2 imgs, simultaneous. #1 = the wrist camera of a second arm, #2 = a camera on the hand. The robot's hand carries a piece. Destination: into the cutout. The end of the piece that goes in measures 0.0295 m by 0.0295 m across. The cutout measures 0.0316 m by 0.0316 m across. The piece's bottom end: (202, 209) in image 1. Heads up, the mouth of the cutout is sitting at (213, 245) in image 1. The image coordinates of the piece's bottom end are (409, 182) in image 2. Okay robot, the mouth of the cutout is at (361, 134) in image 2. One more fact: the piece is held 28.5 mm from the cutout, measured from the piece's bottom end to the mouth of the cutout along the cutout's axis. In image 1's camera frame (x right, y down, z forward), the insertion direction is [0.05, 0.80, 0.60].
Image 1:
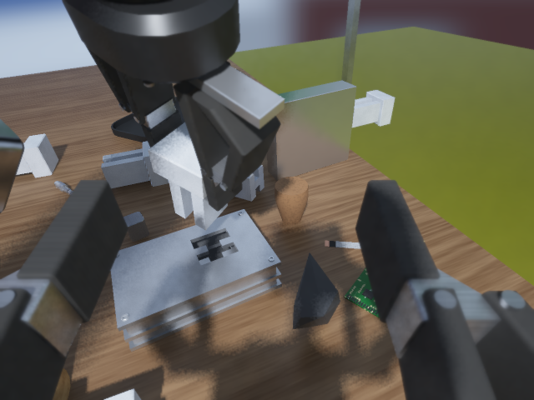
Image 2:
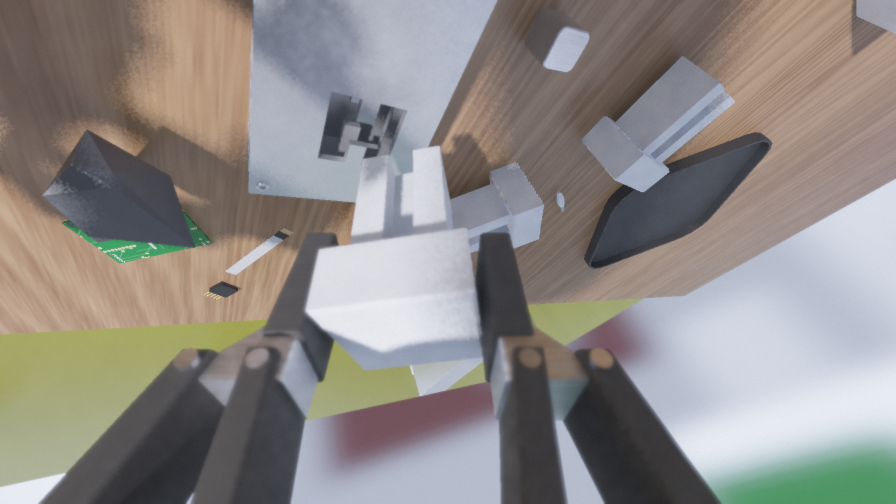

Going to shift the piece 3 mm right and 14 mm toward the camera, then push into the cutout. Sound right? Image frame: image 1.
Not yet. Swing the piece's rear end 4° left and 15° away from the camera, pivoting on its leading end. Turn it 34° clockwise, as seen from its rear end. Then make that move, and slide it straight in.
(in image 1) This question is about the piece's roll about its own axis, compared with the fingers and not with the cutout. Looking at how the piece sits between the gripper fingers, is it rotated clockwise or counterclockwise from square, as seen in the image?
Counterclockwise
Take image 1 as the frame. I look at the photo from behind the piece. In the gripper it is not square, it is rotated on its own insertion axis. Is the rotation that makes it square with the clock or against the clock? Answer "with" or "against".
with
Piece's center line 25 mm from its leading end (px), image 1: (200, 188)
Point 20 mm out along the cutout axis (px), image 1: (210, 227)
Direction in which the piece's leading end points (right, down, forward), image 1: [-0.09, 0.63, 0.77]
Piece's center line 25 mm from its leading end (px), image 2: (409, 227)
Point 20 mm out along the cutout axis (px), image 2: (370, 165)
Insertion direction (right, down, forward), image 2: [-0.30, -0.80, 0.52]
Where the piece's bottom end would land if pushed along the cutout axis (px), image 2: (393, 139)
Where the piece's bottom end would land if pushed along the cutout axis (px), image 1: (207, 235)
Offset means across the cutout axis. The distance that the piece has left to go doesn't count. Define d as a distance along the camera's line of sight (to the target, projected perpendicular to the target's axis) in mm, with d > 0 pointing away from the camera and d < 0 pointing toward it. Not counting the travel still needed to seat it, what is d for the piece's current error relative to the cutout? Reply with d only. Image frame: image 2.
7
